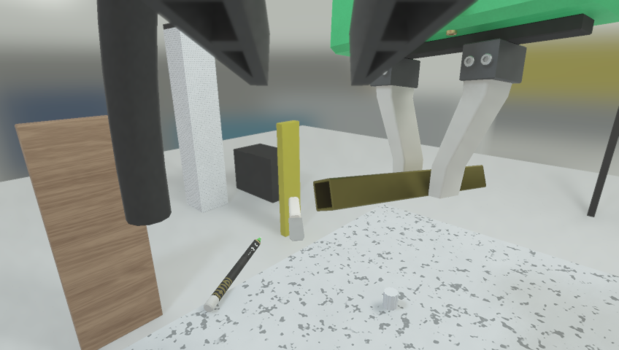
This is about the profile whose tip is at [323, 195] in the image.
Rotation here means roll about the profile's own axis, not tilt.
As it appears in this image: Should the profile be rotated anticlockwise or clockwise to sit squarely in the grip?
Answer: Clockwise

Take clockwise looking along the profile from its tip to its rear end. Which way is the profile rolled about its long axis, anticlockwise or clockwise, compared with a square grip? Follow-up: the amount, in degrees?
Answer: 17.3 degrees anticlockwise
